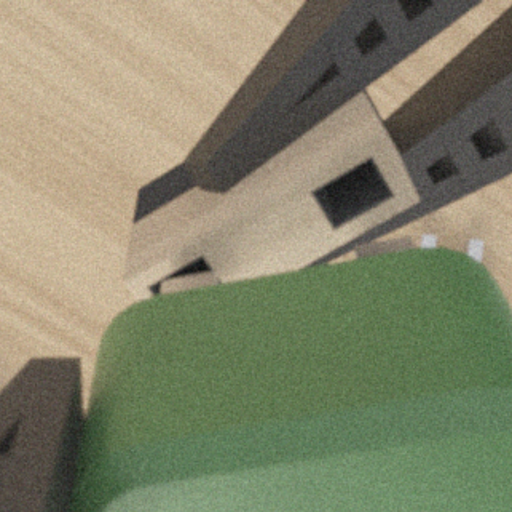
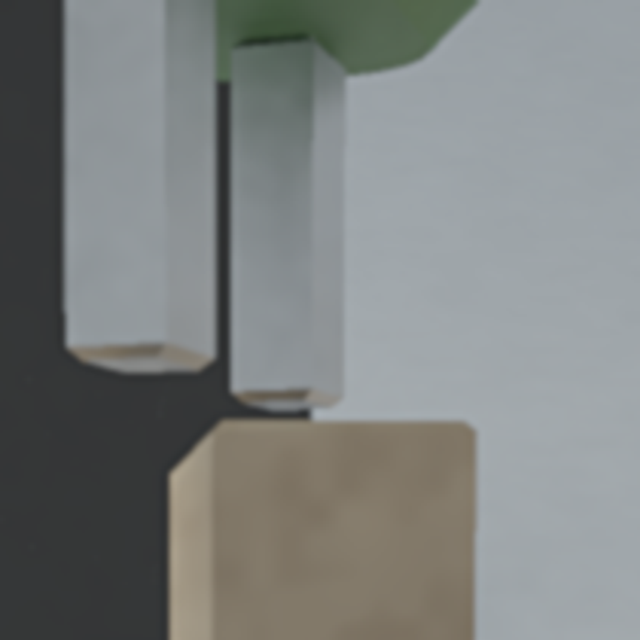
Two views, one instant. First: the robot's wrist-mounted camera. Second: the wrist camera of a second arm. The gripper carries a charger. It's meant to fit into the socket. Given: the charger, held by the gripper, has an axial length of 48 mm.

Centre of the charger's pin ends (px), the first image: [286, 272]
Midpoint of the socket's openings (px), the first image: [267, 242]
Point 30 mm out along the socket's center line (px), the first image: [281, 367]
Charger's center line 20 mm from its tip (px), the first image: [298, 355]
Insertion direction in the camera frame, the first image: [0.04, -0.49, 0.87]
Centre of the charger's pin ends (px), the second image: [223, 387]
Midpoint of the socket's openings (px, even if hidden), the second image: [297, 447]
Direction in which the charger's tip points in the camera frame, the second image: [0.00, 1.00, 0.07]
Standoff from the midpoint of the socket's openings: 3 mm
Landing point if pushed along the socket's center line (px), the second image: [223, 447]
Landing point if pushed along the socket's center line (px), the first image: [285, 263]
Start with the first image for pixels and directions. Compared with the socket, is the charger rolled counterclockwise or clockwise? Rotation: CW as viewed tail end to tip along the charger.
Clockwise
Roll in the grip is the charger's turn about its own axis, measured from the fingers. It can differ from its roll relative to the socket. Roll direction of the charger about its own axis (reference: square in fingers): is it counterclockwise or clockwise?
Counterclockwise
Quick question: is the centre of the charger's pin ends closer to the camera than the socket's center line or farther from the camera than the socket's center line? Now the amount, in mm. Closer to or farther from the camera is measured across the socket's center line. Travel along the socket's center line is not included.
3 mm farther
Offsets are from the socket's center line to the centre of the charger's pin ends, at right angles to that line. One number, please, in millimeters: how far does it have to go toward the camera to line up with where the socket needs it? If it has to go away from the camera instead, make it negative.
+3 mm
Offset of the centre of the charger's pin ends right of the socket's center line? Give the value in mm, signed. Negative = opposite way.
2
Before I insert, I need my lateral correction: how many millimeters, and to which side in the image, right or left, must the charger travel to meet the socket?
2 mm, left
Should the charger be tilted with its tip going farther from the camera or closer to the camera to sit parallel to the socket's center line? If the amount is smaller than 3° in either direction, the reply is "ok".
ok
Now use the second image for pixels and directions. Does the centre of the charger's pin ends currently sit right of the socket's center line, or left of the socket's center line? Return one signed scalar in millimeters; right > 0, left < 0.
-3
